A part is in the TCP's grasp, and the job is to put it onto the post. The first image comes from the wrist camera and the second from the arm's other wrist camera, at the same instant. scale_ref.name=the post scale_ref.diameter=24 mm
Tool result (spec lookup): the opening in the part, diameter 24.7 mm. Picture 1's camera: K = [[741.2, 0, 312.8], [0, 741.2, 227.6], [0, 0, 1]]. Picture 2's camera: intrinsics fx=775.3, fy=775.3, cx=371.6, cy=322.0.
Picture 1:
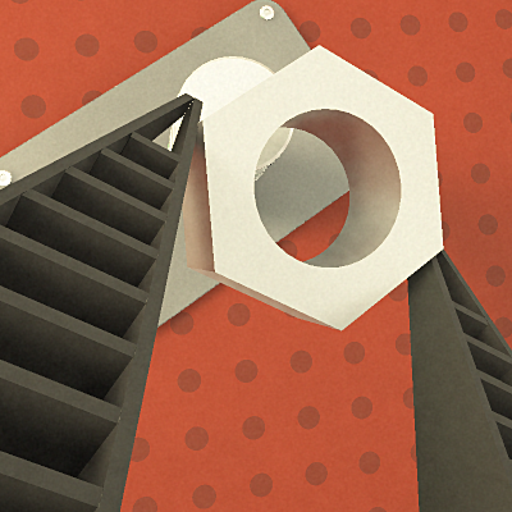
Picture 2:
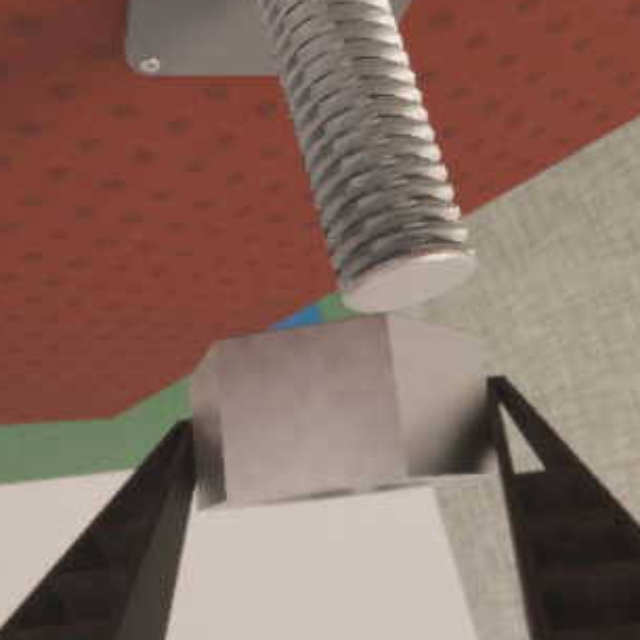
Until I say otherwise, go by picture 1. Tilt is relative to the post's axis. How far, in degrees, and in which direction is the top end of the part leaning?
8° to the right
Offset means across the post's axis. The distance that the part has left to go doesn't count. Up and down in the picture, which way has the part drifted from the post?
Down
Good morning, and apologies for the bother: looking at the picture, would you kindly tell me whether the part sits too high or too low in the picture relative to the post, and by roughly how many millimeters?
Too low, by 16.9 mm
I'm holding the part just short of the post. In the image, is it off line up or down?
down
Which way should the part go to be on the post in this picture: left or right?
left
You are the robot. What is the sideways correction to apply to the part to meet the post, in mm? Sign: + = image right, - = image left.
-8.0 mm
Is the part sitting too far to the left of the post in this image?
No
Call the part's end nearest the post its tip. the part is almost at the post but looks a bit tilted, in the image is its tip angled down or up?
its tip is angled up.
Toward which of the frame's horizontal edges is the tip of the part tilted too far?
Toward the top edge
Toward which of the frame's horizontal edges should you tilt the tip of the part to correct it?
Toward the bottom edge
